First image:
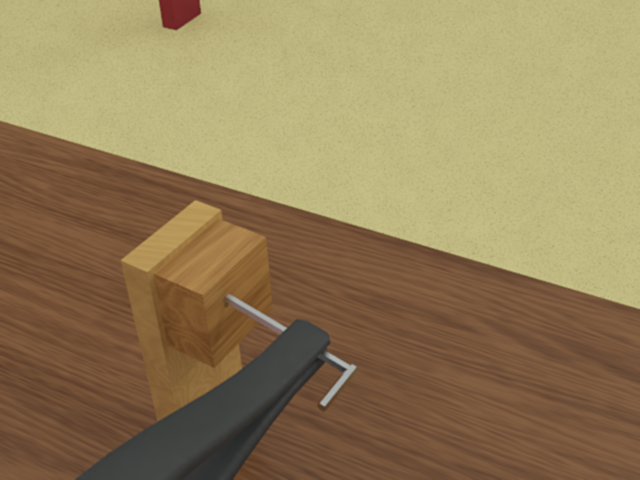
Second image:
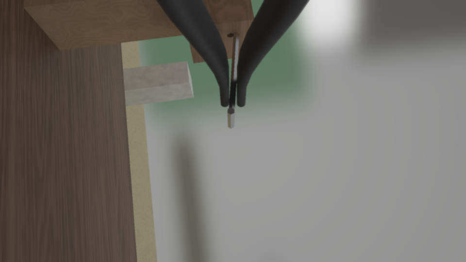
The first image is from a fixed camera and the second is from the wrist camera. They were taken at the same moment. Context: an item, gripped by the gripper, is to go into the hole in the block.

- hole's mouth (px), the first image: (227, 302)
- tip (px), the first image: (226, 297)
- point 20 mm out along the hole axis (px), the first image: (282, 326)
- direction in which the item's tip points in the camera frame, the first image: [-0.83, -0.46, 0.31]
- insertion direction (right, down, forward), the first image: [-0.84, -0.31, 0.44]
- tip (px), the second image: (236, 34)
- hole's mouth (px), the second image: (230, 35)
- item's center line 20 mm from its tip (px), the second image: (234, 73)
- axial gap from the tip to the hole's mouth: 0.4 mm
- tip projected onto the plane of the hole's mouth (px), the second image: (236, 33)
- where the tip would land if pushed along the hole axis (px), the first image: (225, 297)
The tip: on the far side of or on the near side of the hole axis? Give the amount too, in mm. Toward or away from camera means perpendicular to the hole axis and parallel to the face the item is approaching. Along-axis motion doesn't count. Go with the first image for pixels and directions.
near side, 2.4 mm
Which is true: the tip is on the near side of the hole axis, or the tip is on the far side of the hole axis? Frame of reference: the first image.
near side
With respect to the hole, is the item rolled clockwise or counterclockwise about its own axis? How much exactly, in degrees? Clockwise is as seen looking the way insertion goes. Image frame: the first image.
Unclear from this view: somewhere between 30° clockwise and 10° counterclockwise. I'd look again from closer, or from another side.
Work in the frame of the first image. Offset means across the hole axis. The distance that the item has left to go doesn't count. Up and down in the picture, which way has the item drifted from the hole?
Up
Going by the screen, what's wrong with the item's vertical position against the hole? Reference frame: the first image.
It's high
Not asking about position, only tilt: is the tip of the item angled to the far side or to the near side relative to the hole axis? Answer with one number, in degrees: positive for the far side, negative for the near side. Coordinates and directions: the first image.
-9
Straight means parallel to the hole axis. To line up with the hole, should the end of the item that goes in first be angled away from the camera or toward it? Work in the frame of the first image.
away
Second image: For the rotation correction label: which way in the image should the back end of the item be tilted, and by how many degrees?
Right, 11°
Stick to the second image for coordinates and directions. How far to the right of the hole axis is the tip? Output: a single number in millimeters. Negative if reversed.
2.7
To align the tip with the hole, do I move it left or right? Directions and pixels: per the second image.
left
